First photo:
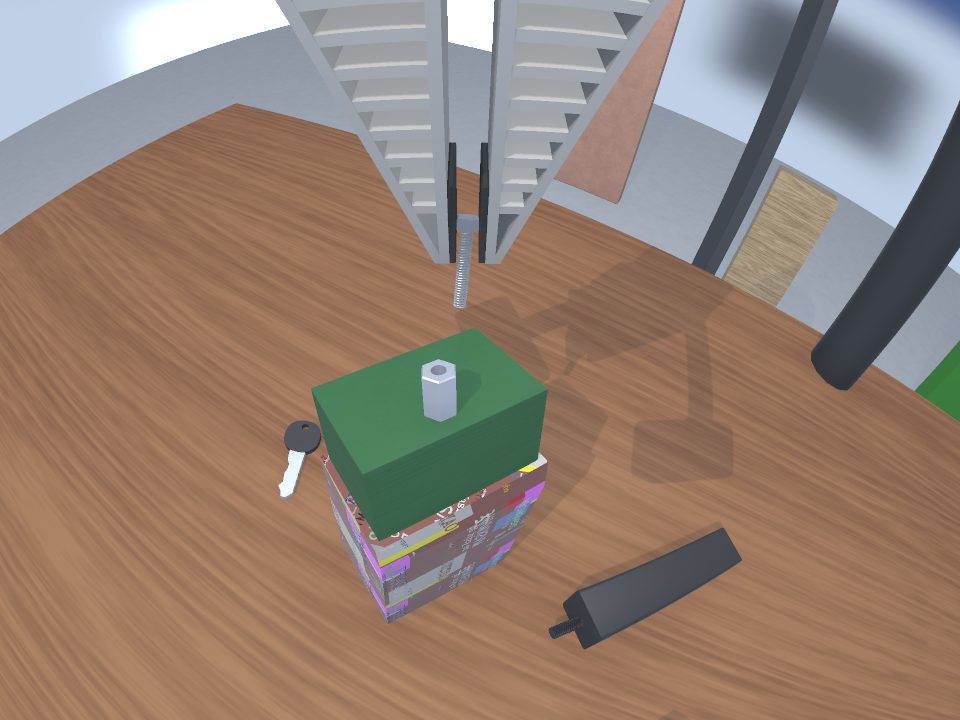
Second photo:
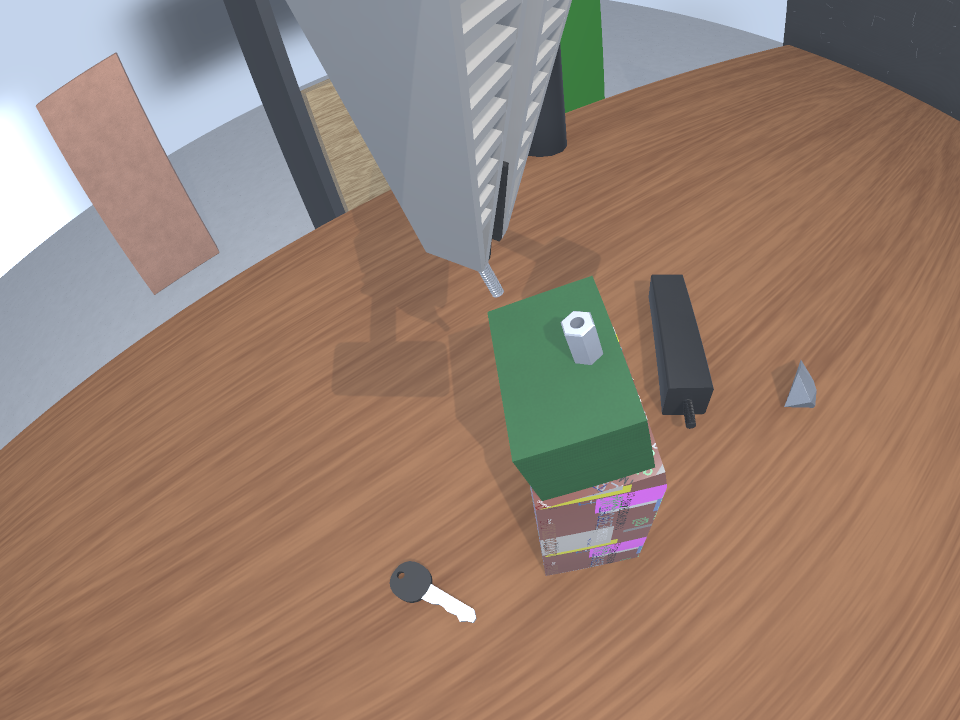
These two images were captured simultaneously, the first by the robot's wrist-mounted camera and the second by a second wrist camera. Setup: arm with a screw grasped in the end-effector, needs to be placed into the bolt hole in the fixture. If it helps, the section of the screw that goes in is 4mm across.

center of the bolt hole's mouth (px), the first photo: (438, 370)
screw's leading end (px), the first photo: (459, 305)
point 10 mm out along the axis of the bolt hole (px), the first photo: (437, 338)
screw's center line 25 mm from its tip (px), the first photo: (467, 225)
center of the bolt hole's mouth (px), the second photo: (577, 322)
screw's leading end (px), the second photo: (498, 293)
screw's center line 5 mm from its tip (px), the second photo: (491, 281)
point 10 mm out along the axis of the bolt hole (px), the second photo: (568, 299)
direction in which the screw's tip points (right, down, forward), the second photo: [0.44, 0.65, 0.62]
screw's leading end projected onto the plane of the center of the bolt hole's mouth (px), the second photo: (501, 300)
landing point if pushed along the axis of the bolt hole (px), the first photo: (459, 314)
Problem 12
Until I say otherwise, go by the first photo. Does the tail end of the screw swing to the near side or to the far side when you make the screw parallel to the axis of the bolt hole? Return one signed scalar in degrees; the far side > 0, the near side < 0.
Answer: -8
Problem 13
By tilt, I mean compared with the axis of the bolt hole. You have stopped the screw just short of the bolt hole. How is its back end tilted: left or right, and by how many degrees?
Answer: Right, 5°
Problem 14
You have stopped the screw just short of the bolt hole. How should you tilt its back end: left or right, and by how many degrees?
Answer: Left, 5°
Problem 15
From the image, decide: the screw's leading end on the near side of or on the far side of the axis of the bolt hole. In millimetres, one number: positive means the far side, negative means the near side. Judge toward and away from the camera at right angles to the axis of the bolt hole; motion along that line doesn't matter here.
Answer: 26.9
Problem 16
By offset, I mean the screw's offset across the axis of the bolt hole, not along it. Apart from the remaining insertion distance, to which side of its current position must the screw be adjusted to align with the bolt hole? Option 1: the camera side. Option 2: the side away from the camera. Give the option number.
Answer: 1
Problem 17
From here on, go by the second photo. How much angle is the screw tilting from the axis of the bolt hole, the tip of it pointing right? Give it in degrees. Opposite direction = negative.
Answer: 3
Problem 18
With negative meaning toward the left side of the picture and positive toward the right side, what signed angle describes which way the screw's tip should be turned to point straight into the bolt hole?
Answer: -3°
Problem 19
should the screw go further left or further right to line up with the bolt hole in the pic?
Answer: further right
